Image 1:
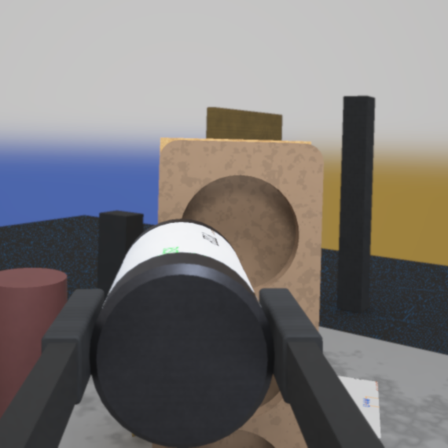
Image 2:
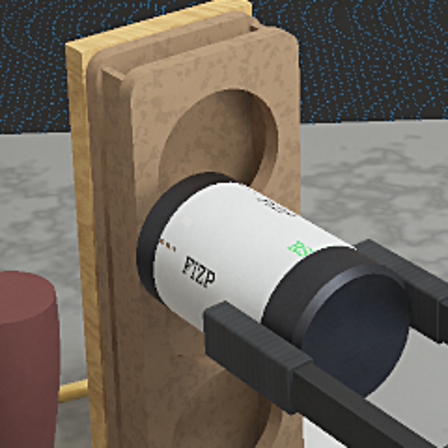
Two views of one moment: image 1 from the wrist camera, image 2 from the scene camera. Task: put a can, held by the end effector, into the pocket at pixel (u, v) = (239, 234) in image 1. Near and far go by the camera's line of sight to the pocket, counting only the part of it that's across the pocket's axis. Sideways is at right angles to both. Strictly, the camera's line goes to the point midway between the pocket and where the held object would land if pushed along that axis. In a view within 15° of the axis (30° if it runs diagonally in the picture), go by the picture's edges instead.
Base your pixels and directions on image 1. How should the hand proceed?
Move the can 22.6 mm to the right and 12.8 mm toward the top of the picture. Then push it straight in.
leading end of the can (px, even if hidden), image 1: (181, 276)
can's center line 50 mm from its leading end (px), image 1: (181, 321)
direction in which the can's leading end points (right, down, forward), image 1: [0.00, -0.02, 1.00]
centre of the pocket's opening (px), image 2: (219, 159)
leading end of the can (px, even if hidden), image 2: (191, 236)
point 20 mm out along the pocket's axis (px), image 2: (258, 181)
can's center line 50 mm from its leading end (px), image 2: (294, 302)
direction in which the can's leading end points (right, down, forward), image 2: [-0.56, -0.29, 0.78]
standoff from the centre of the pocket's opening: 15.0 mm
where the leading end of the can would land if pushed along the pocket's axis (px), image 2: (163, 218)
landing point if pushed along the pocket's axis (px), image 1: (181, 267)
